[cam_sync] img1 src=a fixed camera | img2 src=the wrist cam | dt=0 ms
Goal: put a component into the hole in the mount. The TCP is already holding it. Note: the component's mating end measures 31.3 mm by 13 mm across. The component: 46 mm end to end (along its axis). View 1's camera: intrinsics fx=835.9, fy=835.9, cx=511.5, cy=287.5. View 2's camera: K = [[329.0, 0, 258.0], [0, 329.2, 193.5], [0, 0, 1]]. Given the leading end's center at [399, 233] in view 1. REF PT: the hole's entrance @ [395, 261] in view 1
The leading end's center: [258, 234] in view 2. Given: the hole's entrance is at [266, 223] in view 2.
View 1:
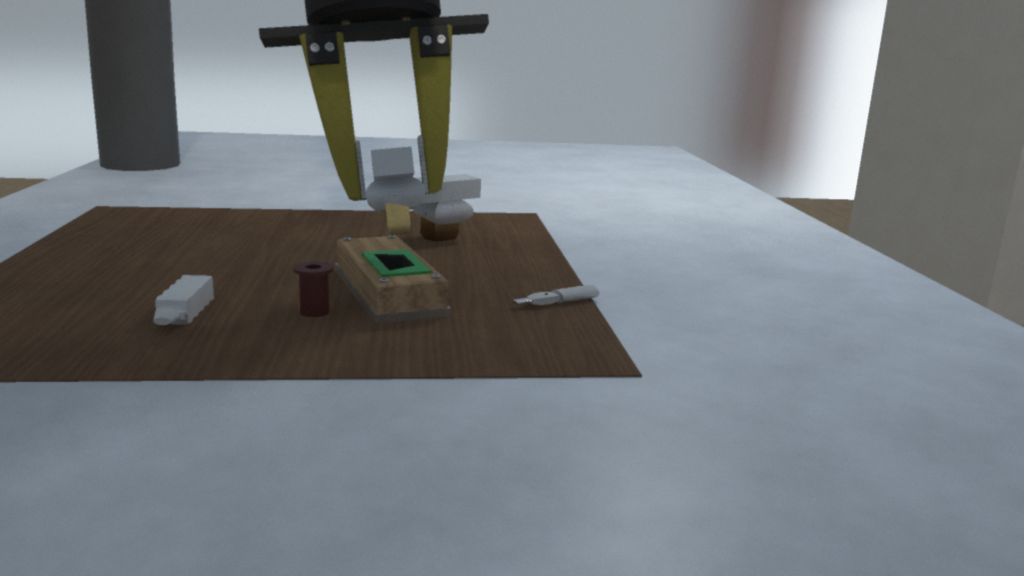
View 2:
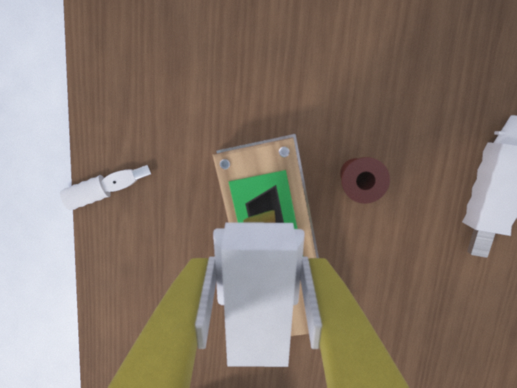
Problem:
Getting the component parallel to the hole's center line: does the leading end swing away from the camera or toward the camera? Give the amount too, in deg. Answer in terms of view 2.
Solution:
Away, 14°
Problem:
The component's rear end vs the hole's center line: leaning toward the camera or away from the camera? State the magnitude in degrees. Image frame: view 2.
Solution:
Away, 14°
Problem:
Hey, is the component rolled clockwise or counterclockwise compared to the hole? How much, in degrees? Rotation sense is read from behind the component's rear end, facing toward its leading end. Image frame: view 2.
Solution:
Clockwise, 14°
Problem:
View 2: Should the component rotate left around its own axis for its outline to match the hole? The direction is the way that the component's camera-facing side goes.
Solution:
Yes
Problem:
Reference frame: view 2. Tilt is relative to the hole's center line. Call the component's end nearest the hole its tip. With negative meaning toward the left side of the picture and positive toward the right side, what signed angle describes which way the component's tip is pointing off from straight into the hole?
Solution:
-10°
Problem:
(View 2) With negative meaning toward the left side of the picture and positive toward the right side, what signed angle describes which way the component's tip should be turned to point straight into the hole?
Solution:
+10°
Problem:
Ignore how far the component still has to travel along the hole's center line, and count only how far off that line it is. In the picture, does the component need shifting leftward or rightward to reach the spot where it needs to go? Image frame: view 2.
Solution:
It needs shifting rightward.
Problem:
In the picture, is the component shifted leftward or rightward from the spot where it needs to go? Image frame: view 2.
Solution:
It's shifted leftward.
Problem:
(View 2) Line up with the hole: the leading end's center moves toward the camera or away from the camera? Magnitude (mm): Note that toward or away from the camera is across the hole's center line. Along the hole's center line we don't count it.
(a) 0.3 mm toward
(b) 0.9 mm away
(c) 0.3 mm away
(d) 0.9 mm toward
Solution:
d
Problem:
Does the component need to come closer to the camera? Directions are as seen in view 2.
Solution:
Yes.
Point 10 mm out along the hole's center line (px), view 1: [395, 244]
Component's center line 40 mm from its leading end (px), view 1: [391, 165]
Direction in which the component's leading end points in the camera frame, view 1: [0.11, 0.99, 0.05]
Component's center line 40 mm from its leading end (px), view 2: [258, 300]
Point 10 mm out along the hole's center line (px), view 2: [265, 229]
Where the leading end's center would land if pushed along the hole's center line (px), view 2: [261, 223]
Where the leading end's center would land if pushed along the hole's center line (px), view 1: [399, 260]
